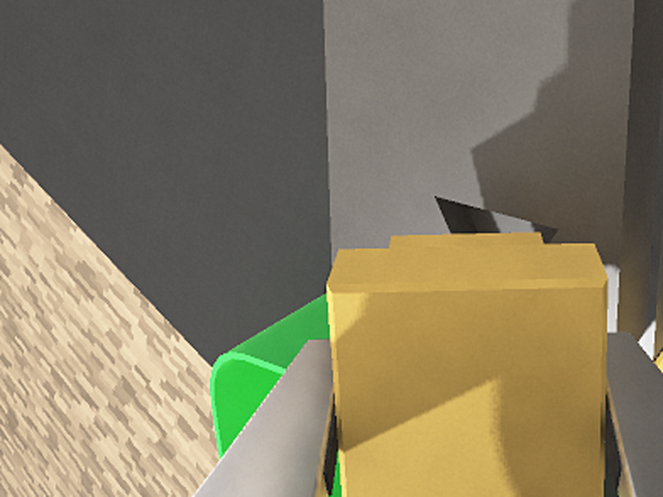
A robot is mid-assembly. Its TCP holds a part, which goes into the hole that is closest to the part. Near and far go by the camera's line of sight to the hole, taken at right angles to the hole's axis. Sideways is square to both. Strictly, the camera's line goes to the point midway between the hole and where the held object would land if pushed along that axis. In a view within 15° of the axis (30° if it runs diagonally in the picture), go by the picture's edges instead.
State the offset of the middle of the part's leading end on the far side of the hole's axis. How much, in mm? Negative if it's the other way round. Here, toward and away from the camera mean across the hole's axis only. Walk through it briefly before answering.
Leading end at [466, 273], hole at [492, 250]
Gap along the axis ≈ 10.7 mm
Pushed straight in, it lands at [492, 254]
Its miss has a component of 2.3 px farther from the camera
Scale that way ≈ 3.36 px/mm
Offset = 2.3 / 3.36 = 0.7 mm
=> 0.7

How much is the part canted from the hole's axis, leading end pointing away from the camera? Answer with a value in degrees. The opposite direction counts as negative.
25

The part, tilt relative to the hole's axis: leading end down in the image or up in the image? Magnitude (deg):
Up, 24 degrees
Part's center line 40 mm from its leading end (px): [470, 397]
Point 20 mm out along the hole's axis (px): [442, 286]
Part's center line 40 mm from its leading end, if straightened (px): [339, 366]
